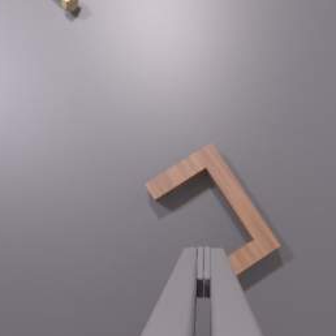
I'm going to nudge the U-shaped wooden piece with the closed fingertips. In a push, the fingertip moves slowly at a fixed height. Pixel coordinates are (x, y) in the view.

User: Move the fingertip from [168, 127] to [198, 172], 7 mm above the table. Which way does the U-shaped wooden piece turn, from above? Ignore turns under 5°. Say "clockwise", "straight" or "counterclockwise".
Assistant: straight

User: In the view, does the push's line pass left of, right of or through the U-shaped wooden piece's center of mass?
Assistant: Through it

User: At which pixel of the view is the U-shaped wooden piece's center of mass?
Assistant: [220, 209]

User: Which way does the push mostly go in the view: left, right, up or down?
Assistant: down
